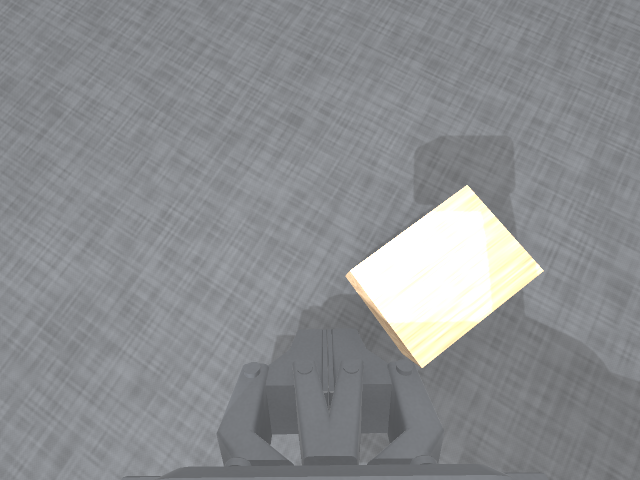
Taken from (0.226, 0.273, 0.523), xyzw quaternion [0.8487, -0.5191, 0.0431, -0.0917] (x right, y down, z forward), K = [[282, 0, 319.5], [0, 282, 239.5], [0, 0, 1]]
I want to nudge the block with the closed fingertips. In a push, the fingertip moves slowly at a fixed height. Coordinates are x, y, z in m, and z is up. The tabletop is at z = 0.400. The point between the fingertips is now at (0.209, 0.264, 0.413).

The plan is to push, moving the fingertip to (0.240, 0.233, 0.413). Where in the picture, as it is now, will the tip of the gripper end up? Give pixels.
(437, 311)

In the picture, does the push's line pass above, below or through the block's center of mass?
Below it

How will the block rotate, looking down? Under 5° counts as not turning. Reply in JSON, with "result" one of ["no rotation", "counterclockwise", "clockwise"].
{"result": "counterclockwise"}
